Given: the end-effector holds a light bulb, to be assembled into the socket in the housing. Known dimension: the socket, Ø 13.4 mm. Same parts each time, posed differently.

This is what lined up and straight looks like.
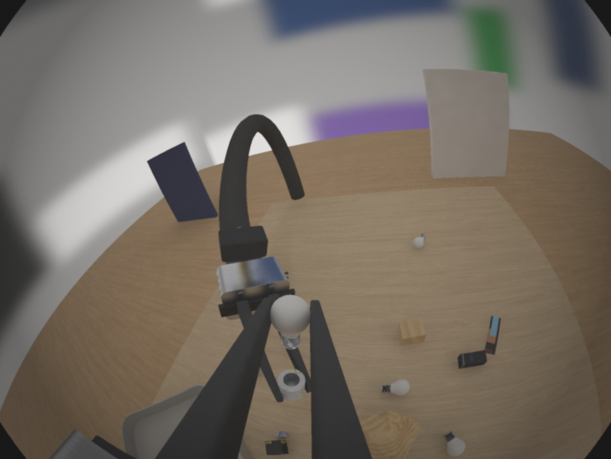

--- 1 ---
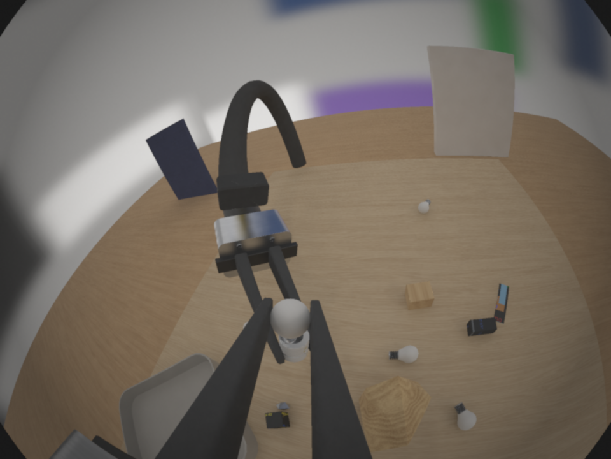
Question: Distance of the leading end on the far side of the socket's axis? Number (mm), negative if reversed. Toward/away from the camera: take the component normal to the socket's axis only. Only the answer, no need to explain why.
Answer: -7.1
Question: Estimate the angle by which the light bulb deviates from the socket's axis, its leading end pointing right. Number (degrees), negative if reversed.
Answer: -4
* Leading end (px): (287, 336)
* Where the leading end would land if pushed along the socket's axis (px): (288, 344)
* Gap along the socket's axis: 10.8 mm

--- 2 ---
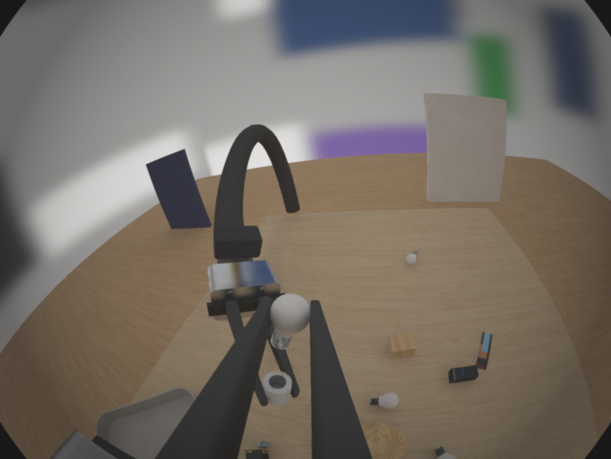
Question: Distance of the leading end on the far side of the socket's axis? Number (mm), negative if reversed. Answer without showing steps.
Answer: 0.5
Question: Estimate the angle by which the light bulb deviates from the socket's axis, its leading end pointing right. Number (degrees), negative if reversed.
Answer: -11
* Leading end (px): (279, 342)
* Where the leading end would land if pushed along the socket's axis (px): (277, 381)
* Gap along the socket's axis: 48.3 mm

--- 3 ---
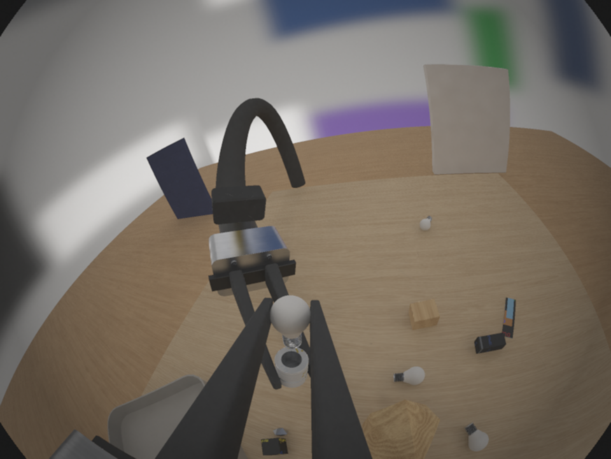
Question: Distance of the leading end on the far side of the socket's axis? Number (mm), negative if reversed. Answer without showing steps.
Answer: 7.1
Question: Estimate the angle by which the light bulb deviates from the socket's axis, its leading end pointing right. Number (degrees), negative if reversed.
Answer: 2
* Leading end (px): (292, 341)
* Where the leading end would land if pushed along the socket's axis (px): (292, 350)
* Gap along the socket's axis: 10.1 mm
